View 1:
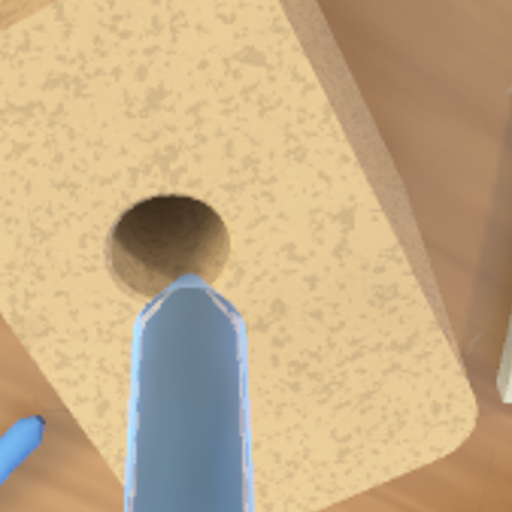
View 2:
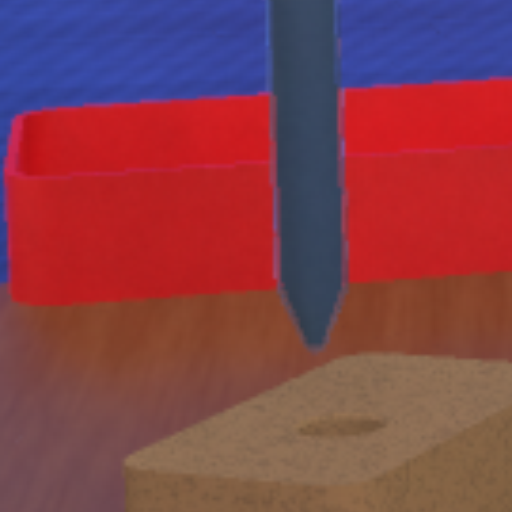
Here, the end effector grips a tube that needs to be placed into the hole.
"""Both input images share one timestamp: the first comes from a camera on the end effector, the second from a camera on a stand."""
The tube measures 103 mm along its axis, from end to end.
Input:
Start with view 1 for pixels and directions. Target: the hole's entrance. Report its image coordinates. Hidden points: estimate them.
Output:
(170, 251)
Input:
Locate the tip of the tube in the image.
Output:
(189, 285)
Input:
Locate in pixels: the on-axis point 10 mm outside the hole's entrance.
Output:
(176, 307)
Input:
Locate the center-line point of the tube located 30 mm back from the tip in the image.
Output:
(189, 479)
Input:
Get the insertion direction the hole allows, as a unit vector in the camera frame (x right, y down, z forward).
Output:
[-0.05, -0.66, 0.75]
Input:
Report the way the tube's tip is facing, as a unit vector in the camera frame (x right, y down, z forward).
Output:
[0.01, -0.64, 0.77]
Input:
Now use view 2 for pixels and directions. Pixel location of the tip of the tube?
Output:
(315, 349)
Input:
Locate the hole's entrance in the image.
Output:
(341, 424)
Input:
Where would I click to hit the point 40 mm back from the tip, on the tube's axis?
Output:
(304, 66)
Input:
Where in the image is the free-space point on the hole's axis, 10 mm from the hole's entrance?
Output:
(337, 353)
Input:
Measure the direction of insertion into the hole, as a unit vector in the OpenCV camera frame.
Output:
[0.03, 1.00, 0.08]
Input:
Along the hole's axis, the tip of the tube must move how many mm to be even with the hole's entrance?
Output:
10.8 mm
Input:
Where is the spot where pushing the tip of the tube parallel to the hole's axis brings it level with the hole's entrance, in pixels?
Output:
(318, 427)
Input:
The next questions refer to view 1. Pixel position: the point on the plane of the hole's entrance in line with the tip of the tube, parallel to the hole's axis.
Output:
(182, 225)
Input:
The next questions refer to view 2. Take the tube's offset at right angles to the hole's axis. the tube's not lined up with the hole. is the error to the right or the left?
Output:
to the left
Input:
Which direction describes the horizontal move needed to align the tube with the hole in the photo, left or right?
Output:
Right
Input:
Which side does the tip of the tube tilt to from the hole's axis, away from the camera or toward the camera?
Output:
Away
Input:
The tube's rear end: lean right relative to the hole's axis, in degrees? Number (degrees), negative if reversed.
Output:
+0.3
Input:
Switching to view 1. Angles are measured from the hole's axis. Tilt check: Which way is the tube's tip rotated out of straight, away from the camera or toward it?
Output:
The tip is rotated 2.3° away from the camera.
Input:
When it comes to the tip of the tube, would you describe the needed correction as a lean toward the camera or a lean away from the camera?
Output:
Toward
